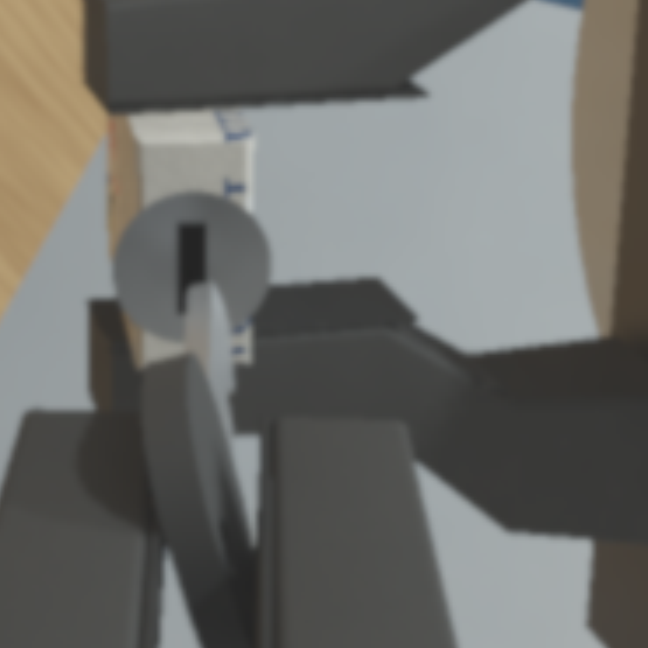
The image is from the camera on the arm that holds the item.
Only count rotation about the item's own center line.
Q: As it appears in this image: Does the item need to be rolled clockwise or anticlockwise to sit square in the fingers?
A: clockwise
